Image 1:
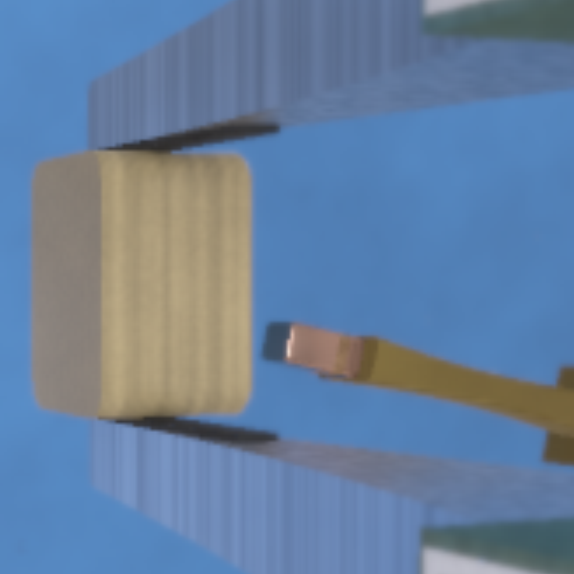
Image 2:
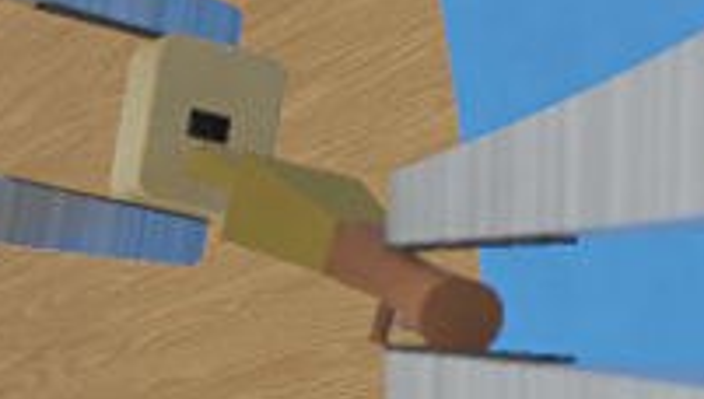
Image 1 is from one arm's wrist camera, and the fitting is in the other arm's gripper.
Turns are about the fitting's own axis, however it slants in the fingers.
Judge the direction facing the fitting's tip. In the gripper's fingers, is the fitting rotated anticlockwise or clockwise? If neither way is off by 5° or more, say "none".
Anticlockwise

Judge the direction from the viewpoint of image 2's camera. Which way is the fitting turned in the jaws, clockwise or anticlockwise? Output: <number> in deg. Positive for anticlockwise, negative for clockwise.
-11
